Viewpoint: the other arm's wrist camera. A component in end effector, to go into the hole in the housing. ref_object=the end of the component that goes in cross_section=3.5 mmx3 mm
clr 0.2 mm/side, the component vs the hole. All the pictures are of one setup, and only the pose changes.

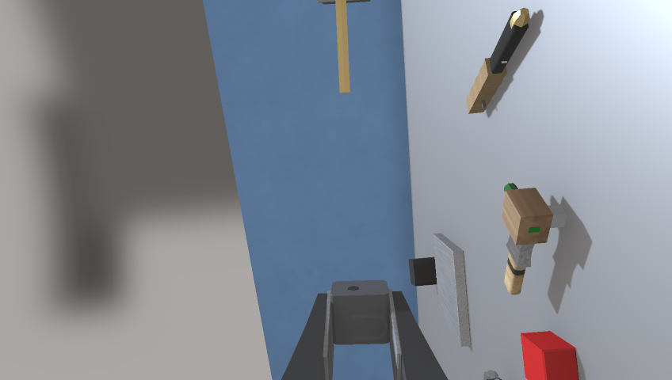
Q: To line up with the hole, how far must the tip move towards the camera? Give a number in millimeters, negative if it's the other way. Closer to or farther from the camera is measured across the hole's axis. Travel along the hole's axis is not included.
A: 0.0

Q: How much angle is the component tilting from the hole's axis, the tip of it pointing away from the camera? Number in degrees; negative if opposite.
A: 0
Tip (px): (344, 92)
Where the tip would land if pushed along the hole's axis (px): (353, 288)

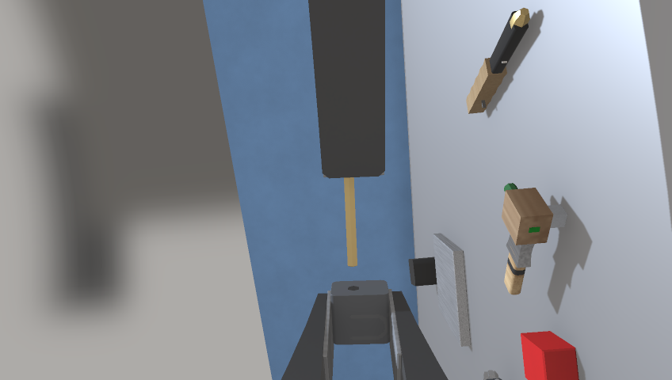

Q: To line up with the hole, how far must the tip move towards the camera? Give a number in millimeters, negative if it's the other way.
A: 0.0

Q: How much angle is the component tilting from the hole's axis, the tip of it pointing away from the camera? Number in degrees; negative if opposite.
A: 0
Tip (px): (352, 265)
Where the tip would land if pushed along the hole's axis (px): (353, 288)

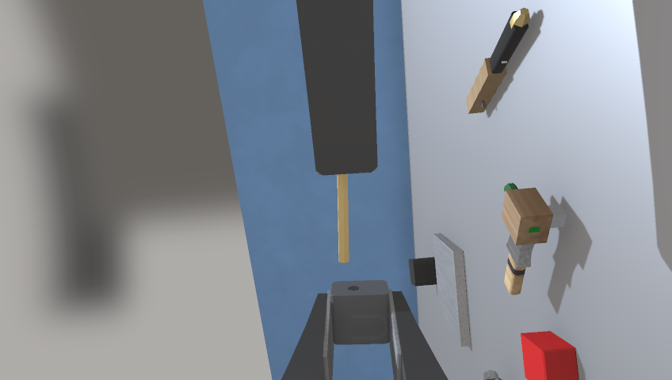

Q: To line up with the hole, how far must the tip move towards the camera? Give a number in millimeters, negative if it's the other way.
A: 0.3

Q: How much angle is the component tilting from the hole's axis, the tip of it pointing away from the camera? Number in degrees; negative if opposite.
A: -3
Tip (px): (343, 262)
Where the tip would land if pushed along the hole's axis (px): (345, 288)

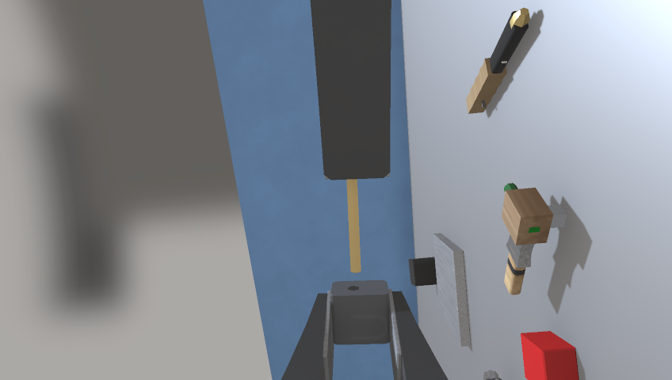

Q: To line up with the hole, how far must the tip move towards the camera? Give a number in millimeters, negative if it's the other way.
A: -6.5

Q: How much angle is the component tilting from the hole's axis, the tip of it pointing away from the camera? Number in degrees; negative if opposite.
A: 0
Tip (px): (355, 271)
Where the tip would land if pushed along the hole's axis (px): (356, 296)

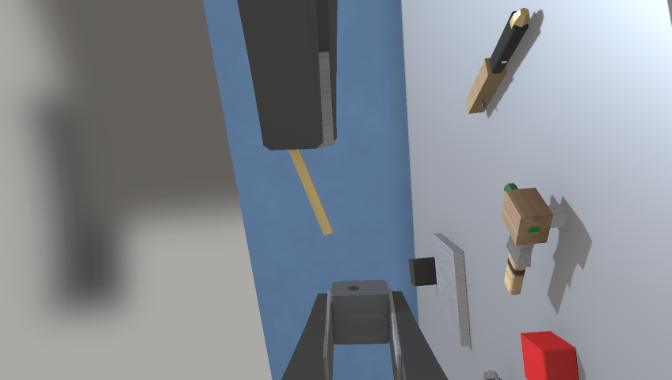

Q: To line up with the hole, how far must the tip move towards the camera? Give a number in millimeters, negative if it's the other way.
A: 2.2

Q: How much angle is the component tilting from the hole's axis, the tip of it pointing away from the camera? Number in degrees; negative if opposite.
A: -8
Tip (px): (328, 234)
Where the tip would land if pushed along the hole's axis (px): (331, 286)

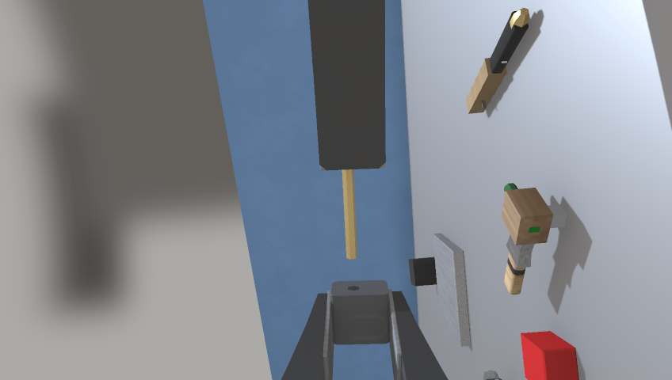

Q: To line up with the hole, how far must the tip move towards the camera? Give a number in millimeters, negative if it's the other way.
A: 0.0

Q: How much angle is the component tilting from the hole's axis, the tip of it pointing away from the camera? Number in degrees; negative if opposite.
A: 6
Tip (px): (351, 257)
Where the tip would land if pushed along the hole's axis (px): (353, 288)

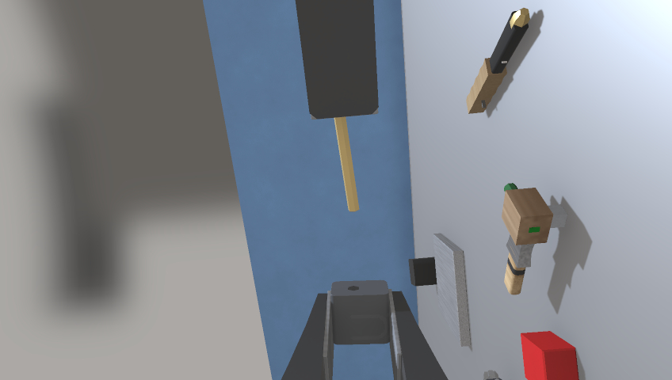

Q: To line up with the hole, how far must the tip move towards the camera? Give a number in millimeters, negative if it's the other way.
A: -1.0

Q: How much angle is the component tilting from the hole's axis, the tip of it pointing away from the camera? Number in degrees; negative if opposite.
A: 10
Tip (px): (353, 209)
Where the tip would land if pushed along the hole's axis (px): (357, 289)

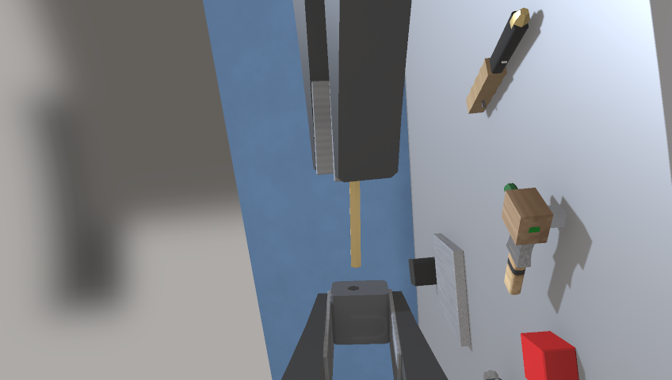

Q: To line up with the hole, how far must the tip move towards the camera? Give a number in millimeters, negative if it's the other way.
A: 0.2

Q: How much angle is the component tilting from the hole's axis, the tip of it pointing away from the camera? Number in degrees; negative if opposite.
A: 6
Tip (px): (355, 265)
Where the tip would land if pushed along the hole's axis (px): (356, 287)
